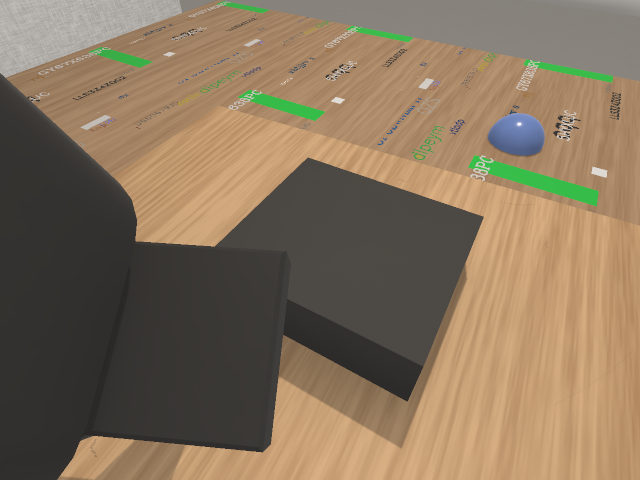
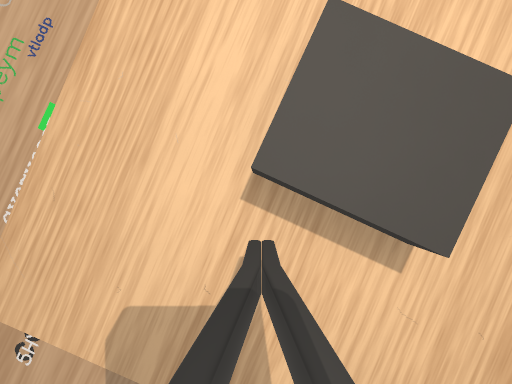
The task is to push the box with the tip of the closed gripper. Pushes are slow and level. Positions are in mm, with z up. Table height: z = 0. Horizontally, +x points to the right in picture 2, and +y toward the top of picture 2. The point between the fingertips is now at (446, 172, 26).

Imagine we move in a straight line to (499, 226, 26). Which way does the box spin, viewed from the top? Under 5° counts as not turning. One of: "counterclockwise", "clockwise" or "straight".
straight
